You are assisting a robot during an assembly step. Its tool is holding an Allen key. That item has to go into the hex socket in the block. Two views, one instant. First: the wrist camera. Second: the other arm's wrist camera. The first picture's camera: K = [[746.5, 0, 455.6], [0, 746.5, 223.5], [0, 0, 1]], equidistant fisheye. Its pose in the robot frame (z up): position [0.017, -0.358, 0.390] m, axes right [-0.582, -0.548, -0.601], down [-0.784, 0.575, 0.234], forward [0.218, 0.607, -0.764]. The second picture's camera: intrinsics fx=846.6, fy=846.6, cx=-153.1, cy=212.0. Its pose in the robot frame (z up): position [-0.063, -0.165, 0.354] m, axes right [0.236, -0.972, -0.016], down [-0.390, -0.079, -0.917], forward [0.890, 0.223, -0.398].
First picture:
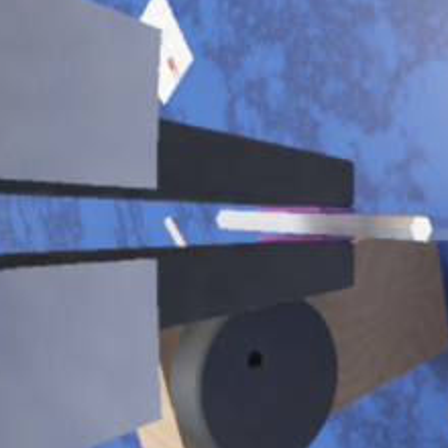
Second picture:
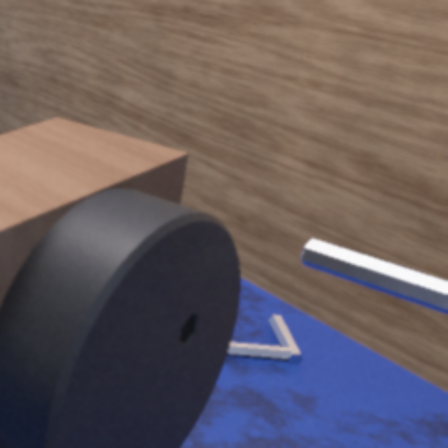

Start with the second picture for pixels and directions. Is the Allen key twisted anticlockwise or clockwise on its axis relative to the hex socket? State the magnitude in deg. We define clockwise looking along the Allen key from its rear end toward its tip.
clockwise, 14 degrees

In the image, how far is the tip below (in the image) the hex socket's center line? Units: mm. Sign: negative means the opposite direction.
-19.3

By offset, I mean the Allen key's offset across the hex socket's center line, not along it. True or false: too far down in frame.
False

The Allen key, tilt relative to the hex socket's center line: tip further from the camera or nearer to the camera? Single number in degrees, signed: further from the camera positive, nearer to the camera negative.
1

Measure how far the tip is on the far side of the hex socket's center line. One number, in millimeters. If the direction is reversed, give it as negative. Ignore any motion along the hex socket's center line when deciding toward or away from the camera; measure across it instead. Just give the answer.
34.0

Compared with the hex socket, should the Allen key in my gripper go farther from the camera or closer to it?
It should go closer to the camera.

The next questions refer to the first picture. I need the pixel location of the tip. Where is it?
(224, 219)

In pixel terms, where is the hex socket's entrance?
(256, 359)

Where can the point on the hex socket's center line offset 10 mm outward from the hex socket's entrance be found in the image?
(279, 365)

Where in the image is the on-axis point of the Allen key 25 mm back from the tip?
(284, 222)

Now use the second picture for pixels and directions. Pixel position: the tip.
(306, 251)

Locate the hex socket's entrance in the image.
(189, 329)

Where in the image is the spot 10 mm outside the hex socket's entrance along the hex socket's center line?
(251, 356)

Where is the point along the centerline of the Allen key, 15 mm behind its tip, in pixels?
(395, 281)

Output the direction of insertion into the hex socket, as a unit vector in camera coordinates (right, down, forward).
[-0.63, -0.30, 0.72]

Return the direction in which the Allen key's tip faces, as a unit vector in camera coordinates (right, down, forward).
[-0.62, -0.30, 0.72]

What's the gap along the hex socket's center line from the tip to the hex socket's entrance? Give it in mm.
0.2 mm

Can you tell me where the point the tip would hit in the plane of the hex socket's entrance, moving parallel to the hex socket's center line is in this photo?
(305, 251)

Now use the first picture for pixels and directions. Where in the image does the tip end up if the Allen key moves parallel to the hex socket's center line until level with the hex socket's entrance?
(223, 219)

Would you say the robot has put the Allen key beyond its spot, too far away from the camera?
No

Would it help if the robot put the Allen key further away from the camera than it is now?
Yes
